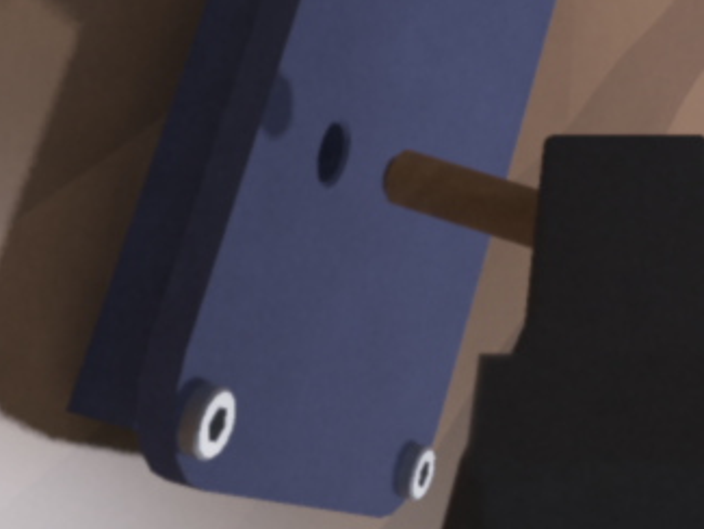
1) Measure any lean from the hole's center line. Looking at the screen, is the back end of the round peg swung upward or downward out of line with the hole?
downward
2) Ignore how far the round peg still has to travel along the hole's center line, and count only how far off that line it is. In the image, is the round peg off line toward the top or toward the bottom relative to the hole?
Toward the bottom
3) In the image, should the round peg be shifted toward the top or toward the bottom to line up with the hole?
Toward the top
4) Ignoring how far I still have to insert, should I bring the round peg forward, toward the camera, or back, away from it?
I should bring it back.
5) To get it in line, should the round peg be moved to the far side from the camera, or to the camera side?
To the far side from the camera, 2.2 mm.
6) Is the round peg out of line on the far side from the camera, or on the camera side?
On the camera side, 2.2 mm.
